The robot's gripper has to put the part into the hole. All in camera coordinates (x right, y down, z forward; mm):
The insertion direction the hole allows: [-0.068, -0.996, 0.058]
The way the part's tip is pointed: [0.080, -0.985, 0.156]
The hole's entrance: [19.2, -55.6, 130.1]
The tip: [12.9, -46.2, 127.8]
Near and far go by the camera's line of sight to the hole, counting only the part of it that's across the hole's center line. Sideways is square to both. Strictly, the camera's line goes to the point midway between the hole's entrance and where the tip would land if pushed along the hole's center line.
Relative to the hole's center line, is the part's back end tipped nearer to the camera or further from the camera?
Nearer

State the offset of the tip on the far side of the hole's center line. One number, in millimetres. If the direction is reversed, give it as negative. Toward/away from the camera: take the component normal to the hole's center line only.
-3

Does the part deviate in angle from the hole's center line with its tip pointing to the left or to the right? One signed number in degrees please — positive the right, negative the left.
7

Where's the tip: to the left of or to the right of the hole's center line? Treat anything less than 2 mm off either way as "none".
Left
